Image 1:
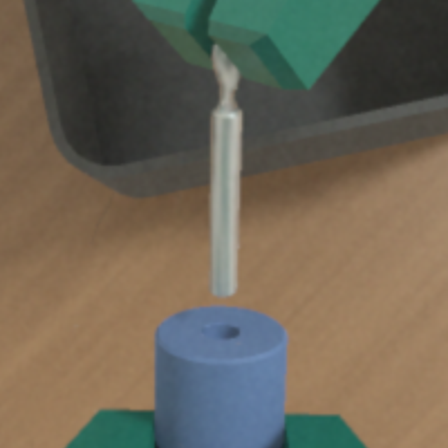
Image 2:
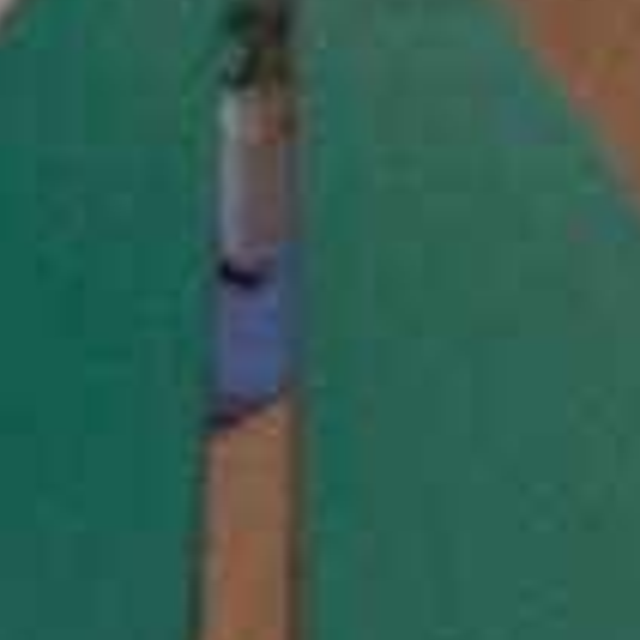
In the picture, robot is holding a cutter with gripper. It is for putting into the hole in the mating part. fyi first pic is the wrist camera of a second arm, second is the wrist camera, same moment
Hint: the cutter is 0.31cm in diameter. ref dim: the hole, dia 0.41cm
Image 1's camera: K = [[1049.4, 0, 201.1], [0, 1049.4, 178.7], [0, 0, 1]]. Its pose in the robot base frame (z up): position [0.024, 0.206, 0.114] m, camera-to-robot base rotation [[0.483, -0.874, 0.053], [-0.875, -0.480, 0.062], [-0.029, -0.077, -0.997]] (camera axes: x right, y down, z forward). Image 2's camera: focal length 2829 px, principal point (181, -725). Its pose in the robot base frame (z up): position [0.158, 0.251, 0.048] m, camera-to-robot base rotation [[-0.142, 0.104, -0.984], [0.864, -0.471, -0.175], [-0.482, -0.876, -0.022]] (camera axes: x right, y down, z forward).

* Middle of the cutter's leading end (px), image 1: (222, 291)
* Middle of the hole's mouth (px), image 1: (221, 331)
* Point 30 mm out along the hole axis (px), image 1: (226, 60)
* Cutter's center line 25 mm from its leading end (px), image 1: (227, 74)
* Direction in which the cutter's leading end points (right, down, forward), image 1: [-0.01, 0.89, 0.45]
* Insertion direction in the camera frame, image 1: [-0.01, 0.96, 0.28]
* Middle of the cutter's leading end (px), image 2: (254, 241)
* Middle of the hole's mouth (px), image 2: (245, 249)
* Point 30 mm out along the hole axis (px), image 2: (317, 166)
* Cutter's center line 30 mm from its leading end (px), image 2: (257, 46)
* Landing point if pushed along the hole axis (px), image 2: (244, 252)
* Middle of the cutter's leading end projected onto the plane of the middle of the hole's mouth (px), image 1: (221, 330)
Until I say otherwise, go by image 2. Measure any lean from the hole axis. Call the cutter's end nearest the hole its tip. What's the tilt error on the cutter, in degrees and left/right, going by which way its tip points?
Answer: 6° right
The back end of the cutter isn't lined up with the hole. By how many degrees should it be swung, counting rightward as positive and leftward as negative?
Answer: +6°
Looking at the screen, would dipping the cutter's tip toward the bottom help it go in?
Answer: No
